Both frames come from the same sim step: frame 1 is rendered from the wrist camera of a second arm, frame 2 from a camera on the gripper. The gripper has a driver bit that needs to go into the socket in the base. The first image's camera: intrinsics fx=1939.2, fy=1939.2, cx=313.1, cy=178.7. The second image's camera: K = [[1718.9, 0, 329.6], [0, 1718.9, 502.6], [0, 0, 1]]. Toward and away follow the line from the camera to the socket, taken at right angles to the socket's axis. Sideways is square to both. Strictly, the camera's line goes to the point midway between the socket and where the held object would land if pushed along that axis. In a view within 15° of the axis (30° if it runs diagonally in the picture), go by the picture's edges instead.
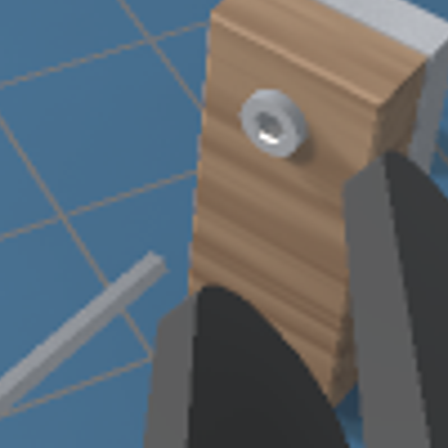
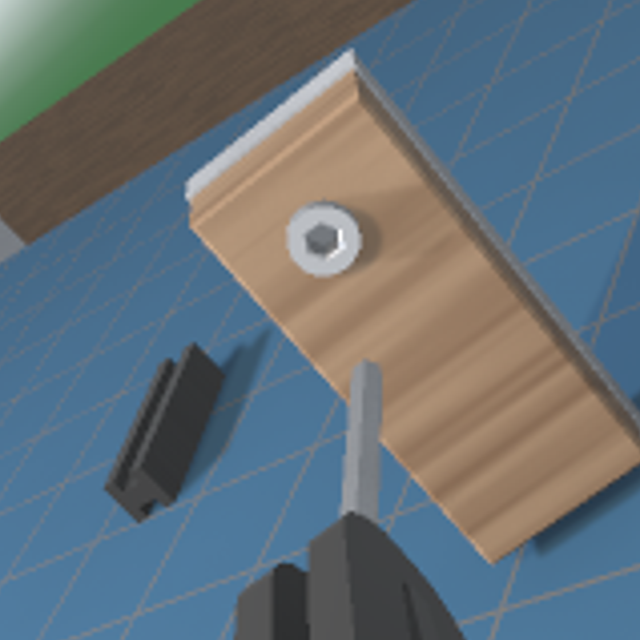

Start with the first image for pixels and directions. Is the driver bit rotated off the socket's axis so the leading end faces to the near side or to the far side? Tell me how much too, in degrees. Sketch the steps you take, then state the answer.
If it were straight, the driver bit would be seen about 56° from end-on
It's seen about 50° from end-on
Its rear end leans 56 - 50 = 6° to the near side, so its leading end points to the far side
Answer: Far side, 6°
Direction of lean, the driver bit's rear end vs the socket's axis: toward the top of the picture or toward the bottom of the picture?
Up
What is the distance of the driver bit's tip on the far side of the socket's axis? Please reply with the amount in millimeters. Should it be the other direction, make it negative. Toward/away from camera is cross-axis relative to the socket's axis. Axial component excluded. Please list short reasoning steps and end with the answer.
The first image: leading end at (156, 263), socket at (268, 127)
The second image: leading end at (367, 373), socket at (323, 241)
Let g be the gap along the axis, d the offset away from the first image's camera, and s the offset downward in the first image
s ≈ 2.6 mm
In the first image it looks 24.7 mm out along the axis: 0.78 g + 0.63 d = 24.7
In the second image it looks 17.1 mm out along the axis: 0.34 g + 0.93 d - 0.1 s = 17.1
Solving: g = 23.5 mm, d = 10.1 mm
Answer: 10.1
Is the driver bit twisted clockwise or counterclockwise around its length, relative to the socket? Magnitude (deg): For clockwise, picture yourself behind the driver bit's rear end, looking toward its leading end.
Can't tell exactly from this view: somewhere between 13° clockwise and 20° counterclockwise. I'd look again from closer, or from another side.
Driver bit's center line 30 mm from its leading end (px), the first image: (20, 379)
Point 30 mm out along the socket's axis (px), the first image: (144, 248)
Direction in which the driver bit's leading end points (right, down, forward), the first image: [0.53, -0.47, 0.70]
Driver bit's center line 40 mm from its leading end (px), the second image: (360, 499)
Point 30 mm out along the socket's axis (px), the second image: (333, 327)
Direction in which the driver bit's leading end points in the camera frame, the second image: [0.04, -0.40, 0.92]
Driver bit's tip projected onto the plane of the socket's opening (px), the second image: (357, 303)
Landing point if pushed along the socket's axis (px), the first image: (251, 170)
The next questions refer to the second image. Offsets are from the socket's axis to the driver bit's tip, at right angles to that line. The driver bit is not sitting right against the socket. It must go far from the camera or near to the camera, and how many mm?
Near to the camera, by 9.6 mm.
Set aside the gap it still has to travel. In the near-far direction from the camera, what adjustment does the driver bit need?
Move it nearer the camera.
